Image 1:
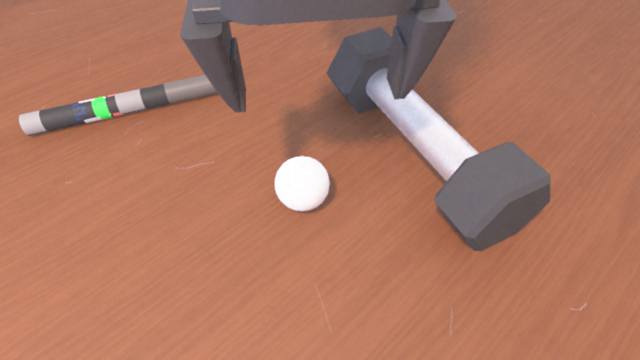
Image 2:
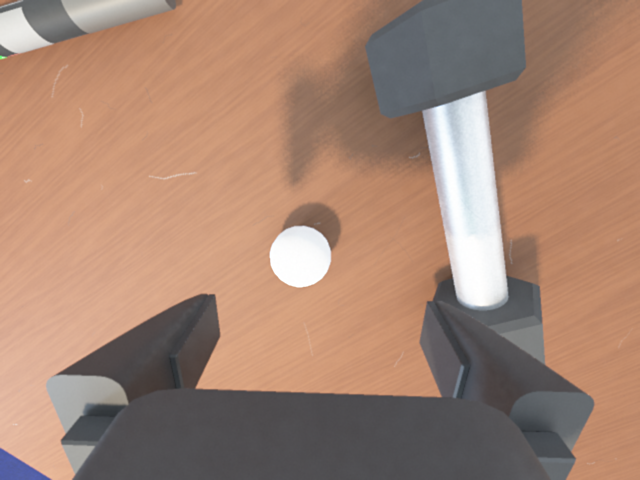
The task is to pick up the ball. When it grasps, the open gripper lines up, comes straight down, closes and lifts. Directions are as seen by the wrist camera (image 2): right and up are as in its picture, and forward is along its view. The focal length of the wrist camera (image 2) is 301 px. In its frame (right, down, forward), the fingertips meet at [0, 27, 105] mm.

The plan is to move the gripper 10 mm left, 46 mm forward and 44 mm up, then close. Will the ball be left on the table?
Yes
